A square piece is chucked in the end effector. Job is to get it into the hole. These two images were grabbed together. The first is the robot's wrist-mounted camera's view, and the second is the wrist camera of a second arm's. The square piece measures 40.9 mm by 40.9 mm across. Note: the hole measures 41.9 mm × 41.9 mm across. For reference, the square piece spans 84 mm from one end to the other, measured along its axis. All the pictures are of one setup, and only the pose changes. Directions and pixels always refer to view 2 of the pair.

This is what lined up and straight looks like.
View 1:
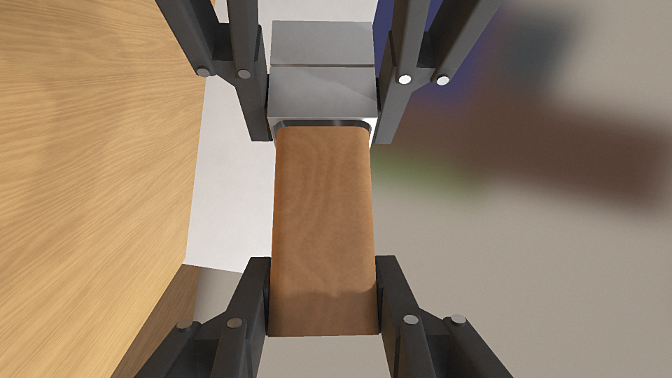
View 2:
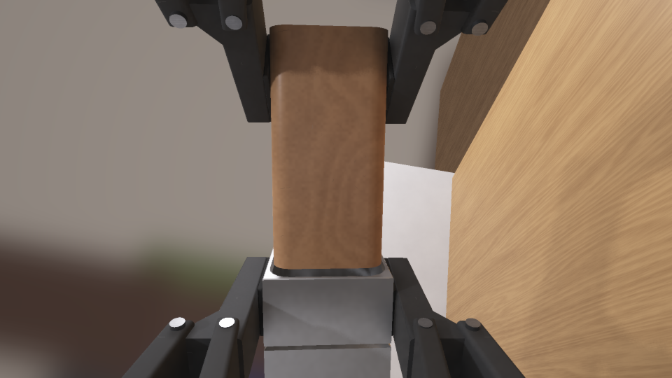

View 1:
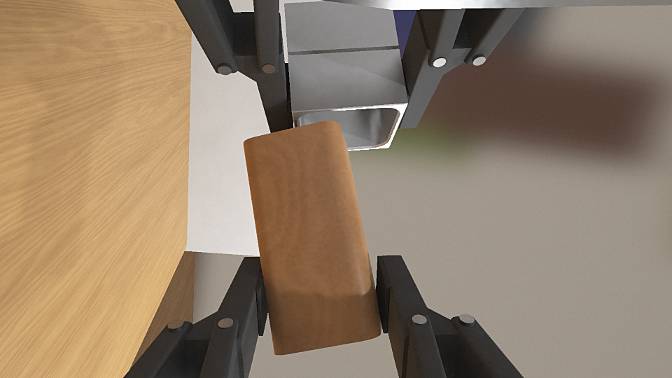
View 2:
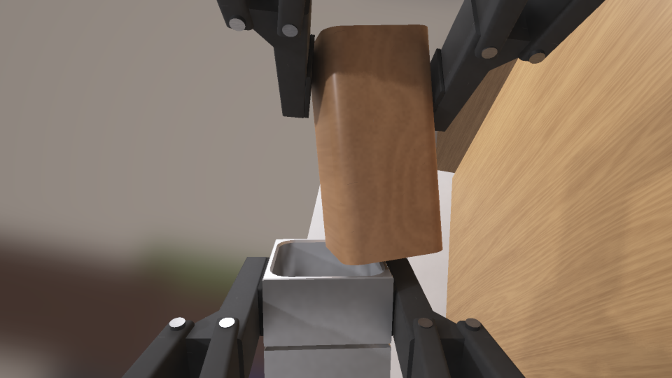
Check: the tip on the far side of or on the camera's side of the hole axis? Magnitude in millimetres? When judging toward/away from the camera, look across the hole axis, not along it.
2.7 mm to the far side

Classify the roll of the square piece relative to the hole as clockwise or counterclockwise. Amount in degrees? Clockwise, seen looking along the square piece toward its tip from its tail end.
10.6 degrees counterclockwise

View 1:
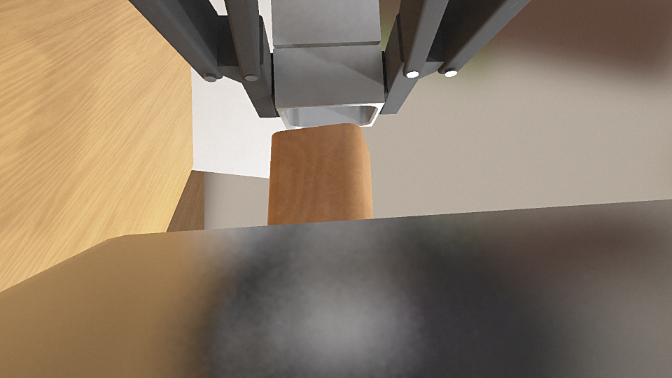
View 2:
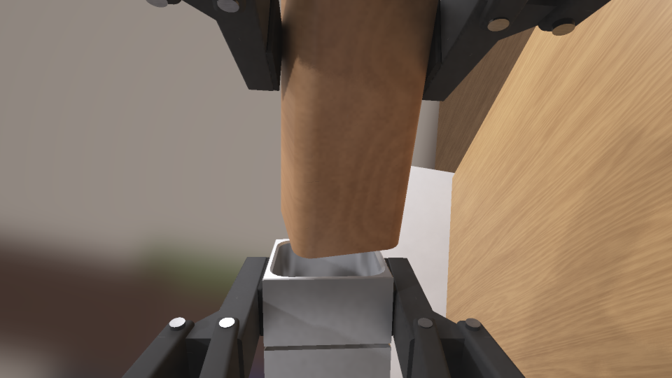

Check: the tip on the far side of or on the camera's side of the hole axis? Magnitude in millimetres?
3.3 mm to the camera's side

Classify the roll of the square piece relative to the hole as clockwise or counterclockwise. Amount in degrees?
13.1 degrees counterclockwise

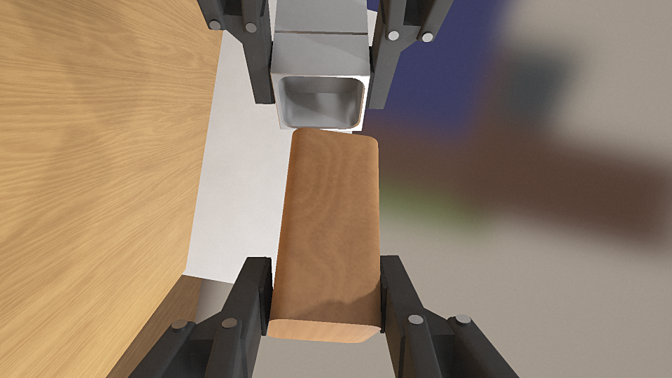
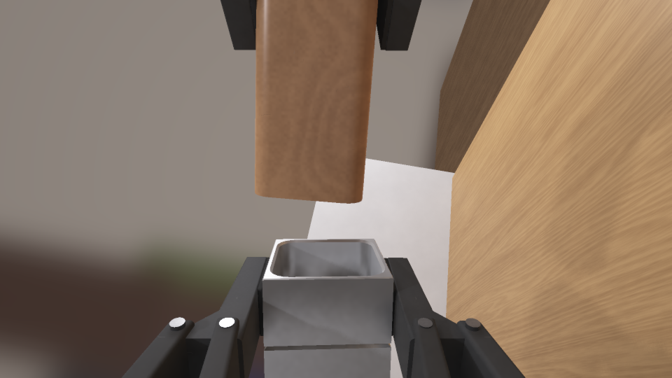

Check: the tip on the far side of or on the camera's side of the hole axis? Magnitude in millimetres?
3.9 mm to the far side

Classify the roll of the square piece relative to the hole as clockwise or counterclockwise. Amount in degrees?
7.9 degrees clockwise

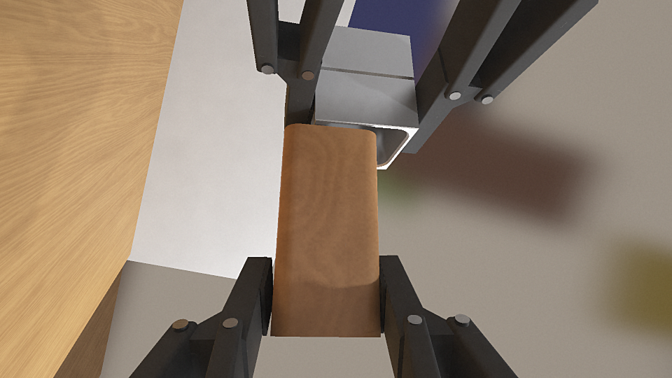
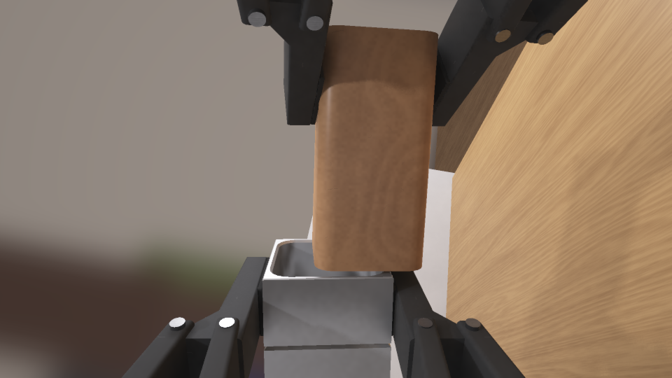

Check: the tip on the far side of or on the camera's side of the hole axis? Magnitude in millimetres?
0.9 mm to the camera's side

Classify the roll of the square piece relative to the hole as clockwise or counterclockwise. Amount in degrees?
2.2 degrees counterclockwise
